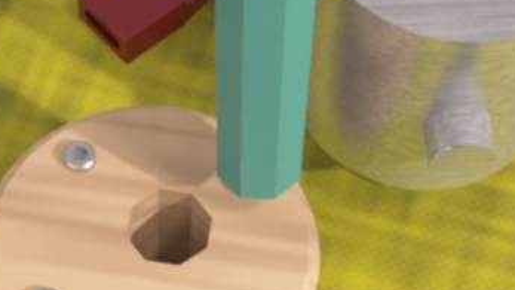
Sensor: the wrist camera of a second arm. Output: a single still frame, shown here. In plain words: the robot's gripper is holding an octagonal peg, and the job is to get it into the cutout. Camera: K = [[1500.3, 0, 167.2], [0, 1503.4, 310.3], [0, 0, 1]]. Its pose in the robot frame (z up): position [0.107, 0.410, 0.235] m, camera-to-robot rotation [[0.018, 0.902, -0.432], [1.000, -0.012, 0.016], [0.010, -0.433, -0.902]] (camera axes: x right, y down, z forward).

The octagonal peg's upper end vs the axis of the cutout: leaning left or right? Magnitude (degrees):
3° left

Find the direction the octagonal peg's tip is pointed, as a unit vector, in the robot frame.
[0.01, 0.04, -1.00]

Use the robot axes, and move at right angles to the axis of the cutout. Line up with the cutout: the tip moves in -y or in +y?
-y

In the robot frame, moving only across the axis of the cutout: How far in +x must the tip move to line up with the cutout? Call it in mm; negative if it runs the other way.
6.2

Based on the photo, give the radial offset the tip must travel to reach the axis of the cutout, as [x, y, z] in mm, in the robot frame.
[6.2, -13.7, 0.0]

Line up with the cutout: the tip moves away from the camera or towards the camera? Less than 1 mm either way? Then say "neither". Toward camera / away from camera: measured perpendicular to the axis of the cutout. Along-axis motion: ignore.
towards

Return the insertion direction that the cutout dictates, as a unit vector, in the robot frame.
[0.00, 0.00, -1.00]

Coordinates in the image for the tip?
(259, 163)

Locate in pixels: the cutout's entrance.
(169, 226)

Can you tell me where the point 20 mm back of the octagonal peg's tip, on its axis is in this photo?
(262, 87)

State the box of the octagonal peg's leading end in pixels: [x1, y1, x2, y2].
[217, 127, 300, 199]

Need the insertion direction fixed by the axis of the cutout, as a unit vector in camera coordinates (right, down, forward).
[-0.01, 0.43, 0.90]

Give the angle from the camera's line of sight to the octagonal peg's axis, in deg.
32

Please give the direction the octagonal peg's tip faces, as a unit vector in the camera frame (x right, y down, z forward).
[0.03, 0.44, 0.90]

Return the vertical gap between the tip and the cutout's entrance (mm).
8.4

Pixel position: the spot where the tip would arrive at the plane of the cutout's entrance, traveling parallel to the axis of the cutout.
(255, 191)
